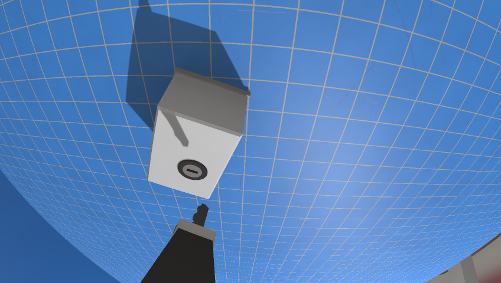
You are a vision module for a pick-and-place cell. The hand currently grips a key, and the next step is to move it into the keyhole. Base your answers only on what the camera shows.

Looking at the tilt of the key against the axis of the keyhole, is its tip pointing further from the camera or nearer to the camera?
Further
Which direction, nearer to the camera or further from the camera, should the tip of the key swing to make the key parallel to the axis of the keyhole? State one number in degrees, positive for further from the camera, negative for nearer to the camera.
-34
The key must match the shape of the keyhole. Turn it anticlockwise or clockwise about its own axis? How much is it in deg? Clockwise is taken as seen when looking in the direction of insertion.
Unclear from this view: somewhere between 30° clockwise and 6° anticlockwise. I'd look again from closer, or from another side.
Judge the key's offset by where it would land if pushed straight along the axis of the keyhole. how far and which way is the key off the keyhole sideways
11.7 mm right
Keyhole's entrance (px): [192, 171]
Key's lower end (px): [203, 205]
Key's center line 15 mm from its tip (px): [199, 216]
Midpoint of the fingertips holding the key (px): [192, 241]
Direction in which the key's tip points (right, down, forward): [-0.02, -0.19, 0.98]
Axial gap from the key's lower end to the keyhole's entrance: 2.29 cm
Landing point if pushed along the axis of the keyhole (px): [209, 175]
